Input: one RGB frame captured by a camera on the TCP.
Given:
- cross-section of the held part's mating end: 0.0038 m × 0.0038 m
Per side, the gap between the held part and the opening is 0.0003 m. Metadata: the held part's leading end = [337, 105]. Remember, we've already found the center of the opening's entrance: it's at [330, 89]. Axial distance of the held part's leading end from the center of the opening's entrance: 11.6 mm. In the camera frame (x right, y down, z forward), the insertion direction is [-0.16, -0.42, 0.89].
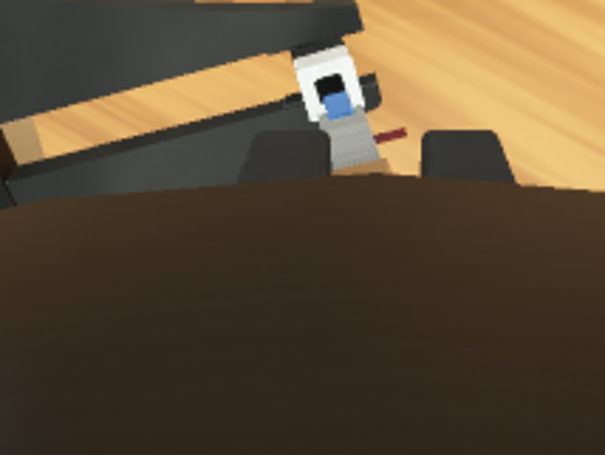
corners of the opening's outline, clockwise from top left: [314, 80], [340, 72], [347, 97], [321, 105]
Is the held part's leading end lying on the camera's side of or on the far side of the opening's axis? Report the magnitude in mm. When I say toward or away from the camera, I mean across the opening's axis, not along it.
camera's side, 1.6 mm
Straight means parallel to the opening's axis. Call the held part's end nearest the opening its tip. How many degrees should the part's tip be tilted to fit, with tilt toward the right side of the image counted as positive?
-2°
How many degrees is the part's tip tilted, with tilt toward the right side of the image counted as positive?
2°
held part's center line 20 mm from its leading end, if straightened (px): [357, 157]
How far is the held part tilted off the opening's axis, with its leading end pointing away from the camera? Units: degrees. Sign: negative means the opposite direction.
-1
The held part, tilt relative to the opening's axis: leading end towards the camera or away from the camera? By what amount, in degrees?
towards, 1°
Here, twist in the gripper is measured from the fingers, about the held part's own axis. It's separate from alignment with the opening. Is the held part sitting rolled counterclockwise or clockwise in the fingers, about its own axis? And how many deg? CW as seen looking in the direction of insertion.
Can't tell exactly from this view: probably between 6° counterclockwise and 35° counterclockwise. A closer look or another angle would help.
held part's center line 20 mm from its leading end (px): [354, 162]
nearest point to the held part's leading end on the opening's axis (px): [340, 114]
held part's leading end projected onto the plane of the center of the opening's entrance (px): [328, 80]
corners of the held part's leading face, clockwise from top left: [322, 96], [347, 90], [353, 113], [328, 119]
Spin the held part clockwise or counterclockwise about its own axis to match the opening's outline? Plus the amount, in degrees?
Can't tell exactly from this view: somewhere between 12° clockwise and 18° counterclockwise. I'd look again from closer, or from another side.
